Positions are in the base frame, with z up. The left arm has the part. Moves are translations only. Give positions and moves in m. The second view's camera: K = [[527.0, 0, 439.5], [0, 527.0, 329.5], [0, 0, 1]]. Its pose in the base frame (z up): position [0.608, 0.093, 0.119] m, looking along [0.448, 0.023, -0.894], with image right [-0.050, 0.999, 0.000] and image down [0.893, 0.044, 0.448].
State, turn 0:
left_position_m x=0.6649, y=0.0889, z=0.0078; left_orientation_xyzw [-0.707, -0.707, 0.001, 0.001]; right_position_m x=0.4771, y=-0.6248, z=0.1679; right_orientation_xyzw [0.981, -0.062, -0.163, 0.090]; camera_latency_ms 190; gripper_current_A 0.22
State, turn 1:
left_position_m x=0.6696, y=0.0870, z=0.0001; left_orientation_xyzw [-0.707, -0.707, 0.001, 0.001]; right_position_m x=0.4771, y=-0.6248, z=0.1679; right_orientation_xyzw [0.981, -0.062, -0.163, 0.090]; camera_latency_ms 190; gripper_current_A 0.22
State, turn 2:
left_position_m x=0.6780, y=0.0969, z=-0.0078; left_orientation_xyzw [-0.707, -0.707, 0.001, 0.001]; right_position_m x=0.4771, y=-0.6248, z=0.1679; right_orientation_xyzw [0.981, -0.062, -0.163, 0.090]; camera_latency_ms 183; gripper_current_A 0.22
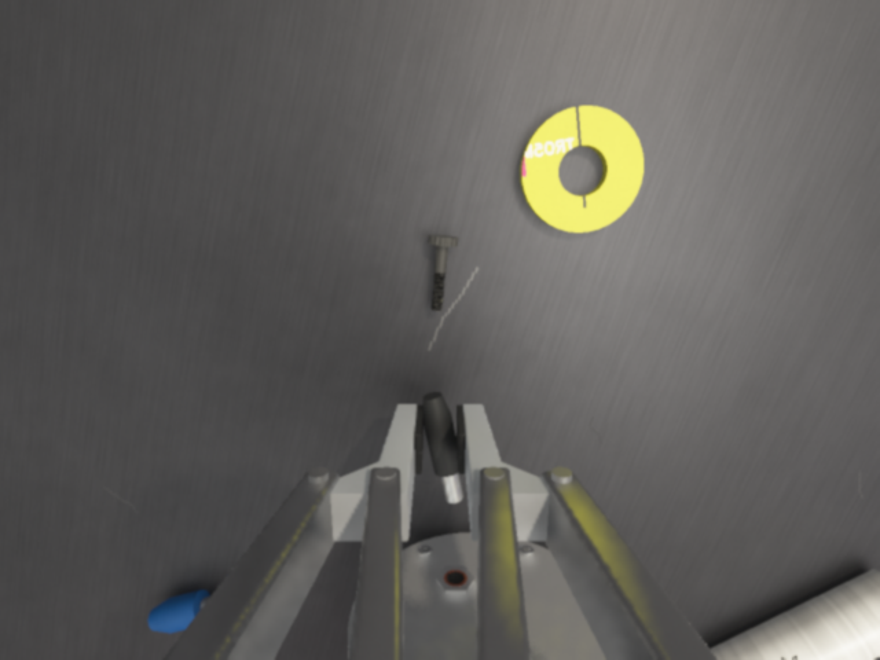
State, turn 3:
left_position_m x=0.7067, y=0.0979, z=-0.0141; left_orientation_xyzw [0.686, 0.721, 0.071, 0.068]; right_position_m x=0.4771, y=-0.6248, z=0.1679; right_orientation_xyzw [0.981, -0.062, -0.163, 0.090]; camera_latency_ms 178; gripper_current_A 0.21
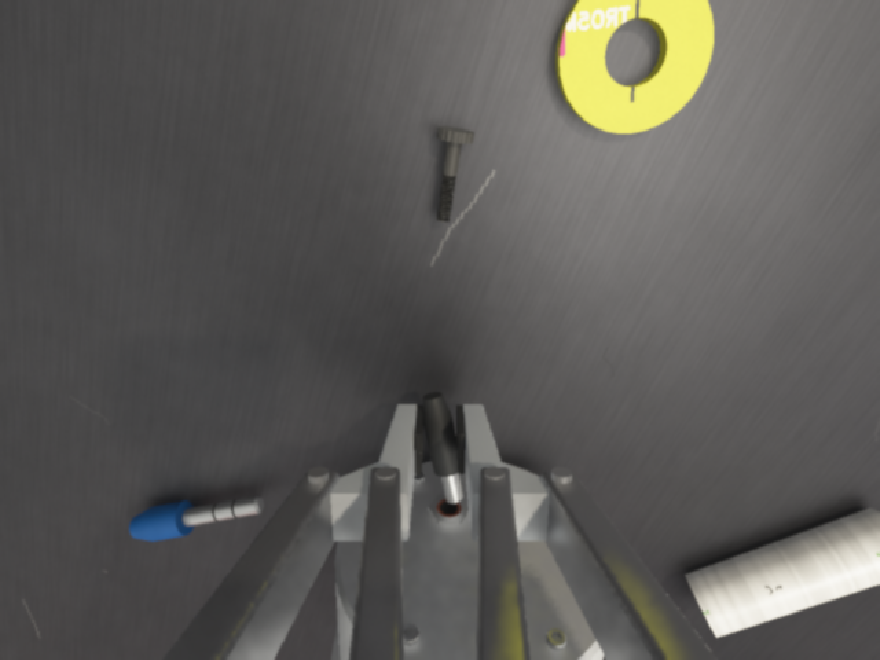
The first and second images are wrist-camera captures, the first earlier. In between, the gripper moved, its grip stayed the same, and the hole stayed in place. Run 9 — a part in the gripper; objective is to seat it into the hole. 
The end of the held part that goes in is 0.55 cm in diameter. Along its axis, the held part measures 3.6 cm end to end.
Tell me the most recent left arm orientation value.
[0.686, 0.721, 0.071, 0.068]

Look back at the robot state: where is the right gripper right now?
x=0.4771, y=-0.6248, z=0.1679
